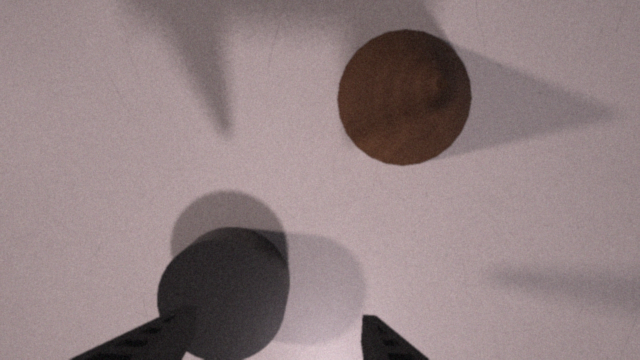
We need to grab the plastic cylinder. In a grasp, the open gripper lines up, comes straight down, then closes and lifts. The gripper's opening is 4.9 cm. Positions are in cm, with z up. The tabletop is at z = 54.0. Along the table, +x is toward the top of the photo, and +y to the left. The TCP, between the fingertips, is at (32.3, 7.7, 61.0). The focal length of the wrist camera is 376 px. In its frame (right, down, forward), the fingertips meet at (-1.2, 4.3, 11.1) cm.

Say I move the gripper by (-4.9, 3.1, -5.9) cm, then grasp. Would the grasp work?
No.

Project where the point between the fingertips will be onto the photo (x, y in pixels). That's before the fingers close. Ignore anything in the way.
(228, 358)
